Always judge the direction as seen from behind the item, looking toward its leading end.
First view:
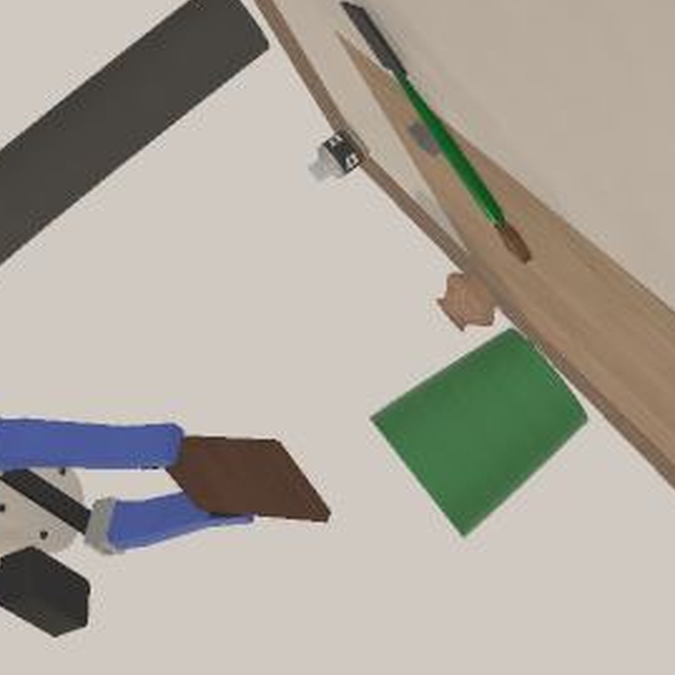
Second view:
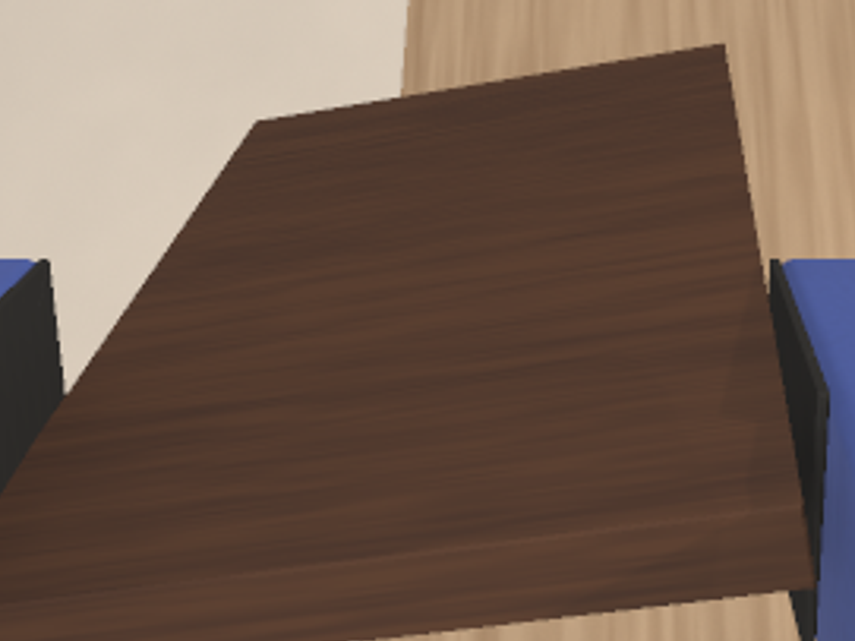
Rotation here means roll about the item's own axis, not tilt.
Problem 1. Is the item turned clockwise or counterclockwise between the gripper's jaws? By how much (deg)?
11 degrees counterclockwise
